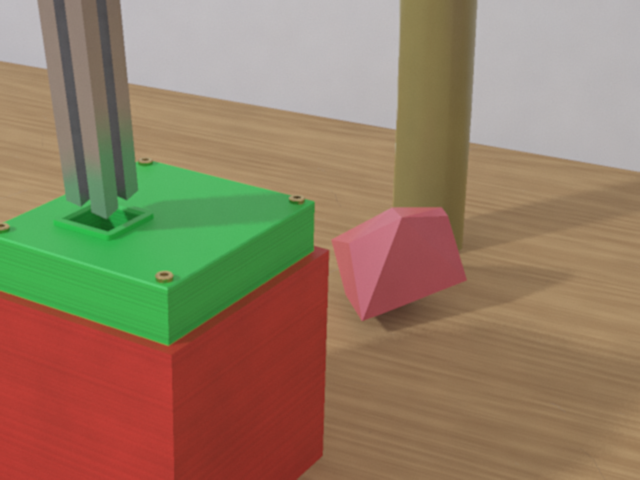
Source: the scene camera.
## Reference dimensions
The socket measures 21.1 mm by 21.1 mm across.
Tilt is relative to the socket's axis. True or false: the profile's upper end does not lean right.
true
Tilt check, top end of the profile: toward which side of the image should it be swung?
Right
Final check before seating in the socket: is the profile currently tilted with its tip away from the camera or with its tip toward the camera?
It is tilted with its tip 19.0° away from the camera.
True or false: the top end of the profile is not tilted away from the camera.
True
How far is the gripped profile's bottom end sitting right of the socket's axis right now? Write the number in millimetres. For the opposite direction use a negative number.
0
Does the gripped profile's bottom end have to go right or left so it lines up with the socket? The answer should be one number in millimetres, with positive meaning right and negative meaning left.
0
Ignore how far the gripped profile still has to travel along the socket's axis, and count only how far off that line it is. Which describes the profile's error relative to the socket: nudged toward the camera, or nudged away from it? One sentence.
It's nudged toward the camera.
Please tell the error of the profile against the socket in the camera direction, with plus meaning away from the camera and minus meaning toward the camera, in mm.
-2 mm
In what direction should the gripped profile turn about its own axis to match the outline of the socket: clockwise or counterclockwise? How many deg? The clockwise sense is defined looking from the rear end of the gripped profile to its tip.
0.0°
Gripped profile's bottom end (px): (102, 195)
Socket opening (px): (103, 215)
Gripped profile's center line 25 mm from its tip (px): (96, 145)
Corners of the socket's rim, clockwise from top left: (65, 218), (100, 201), (141, 212), (107, 230)
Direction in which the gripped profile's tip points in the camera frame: [-0.02, 0.73, 0.68]
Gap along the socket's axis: 9 mm
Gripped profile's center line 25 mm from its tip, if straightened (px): (99, 134)
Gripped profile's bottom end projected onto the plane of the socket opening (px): (103, 217)
